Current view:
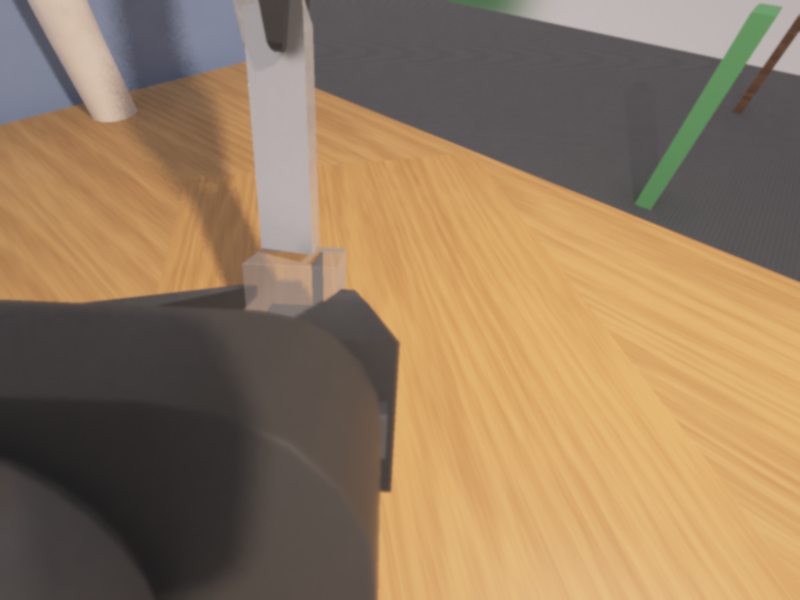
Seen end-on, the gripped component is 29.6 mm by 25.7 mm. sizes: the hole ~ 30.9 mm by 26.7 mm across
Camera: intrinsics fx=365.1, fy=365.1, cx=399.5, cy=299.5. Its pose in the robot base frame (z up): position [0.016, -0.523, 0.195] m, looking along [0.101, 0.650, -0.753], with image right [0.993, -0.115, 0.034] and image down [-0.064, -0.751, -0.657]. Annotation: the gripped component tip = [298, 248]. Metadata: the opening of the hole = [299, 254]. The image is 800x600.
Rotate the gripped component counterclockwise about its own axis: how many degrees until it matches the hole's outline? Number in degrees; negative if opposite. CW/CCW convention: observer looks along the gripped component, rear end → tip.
-4

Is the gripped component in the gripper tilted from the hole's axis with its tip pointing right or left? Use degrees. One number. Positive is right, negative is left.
0

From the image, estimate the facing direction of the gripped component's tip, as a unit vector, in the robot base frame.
[-0.07, -0.51, -0.86]

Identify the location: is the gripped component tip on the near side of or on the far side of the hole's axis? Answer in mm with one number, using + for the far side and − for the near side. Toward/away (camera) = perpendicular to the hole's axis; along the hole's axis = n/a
-2.0

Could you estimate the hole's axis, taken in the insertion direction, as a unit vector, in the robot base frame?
[-0.08, -0.45, -0.89]

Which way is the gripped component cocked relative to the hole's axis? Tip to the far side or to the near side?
Near side

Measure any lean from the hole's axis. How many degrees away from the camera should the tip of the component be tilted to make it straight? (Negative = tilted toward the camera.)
4°

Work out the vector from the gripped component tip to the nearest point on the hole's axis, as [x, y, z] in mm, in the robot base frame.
[0.1, 1.9, -1.0]

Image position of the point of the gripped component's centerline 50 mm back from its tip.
[292, 135]

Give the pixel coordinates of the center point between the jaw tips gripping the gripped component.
[286, 58]

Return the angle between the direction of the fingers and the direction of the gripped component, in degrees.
5°

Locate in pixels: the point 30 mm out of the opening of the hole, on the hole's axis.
[296, 191]

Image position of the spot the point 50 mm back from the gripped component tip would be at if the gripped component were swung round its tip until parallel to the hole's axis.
[293, 135]

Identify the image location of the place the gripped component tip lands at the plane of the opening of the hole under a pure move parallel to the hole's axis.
[298, 256]
